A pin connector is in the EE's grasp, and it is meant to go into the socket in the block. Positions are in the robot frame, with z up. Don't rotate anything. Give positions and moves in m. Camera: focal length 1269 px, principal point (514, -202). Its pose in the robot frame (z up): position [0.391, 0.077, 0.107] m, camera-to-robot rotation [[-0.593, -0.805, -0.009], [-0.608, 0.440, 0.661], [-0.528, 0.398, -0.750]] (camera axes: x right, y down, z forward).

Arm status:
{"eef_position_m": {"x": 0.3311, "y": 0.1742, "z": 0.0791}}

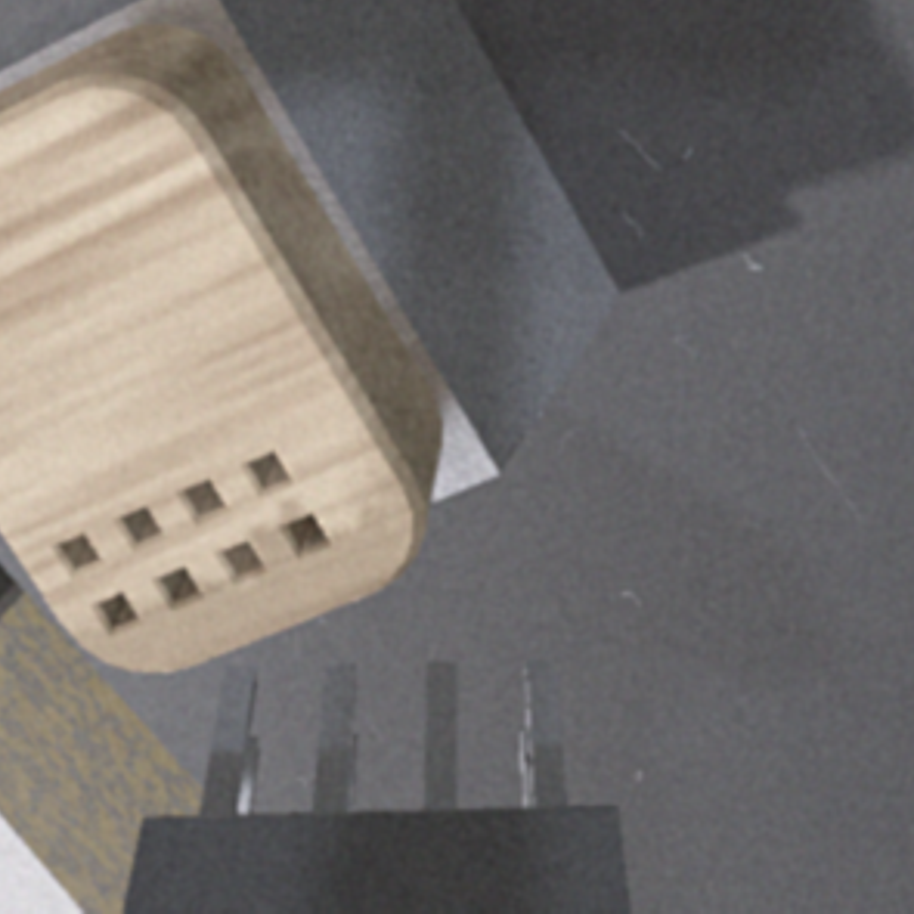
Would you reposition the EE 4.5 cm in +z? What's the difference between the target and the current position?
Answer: {"x": 0.0000, "y": 0.0000, "z": 0.0450}
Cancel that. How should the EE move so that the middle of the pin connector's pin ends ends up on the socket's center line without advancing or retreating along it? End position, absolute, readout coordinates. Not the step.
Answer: {"x": 0.3389, "y": 0.1975, "z": 0.0937}
